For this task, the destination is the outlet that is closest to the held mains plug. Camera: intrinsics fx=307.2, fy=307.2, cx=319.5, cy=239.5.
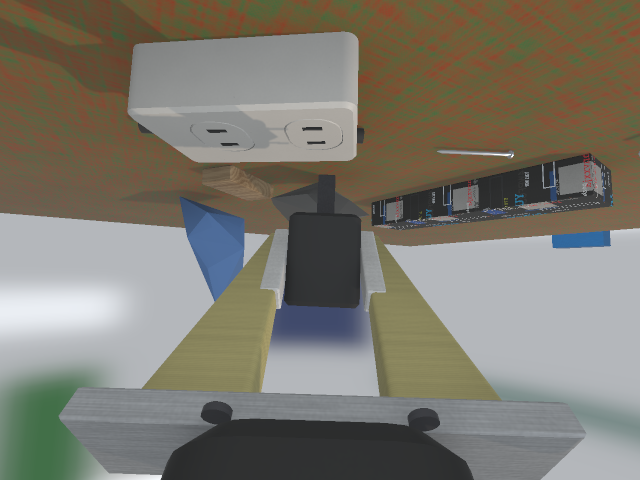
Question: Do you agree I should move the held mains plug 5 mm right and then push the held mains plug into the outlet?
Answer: Not yet. That move goes the wrong way. Swing the held mains plug's rear end 5.4° farther from the camera, pivoting on its tip. Roll it 5.5° counterclockwise, as seen from its rear end. Move the held mains plug 5 mm left. Then slide it straight in.
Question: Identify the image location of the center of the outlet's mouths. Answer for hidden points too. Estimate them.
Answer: [314, 136]
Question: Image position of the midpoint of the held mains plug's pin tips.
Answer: [326, 181]
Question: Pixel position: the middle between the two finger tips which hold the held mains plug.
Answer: [324, 239]
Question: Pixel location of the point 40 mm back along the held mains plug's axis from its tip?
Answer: [322, 284]
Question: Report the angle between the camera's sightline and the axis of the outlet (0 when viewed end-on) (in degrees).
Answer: 65.6°
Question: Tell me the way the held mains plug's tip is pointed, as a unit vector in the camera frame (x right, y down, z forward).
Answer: [0.04, -0.98, 0.19]
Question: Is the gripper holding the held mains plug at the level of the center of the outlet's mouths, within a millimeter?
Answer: No
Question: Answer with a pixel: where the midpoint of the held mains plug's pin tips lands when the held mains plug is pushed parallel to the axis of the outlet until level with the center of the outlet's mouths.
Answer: [328, 136]
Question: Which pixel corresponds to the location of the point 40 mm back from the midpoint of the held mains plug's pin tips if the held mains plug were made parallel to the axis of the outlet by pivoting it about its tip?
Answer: [324, 284]
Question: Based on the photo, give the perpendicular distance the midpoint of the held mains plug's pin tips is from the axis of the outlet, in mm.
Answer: 5 mm
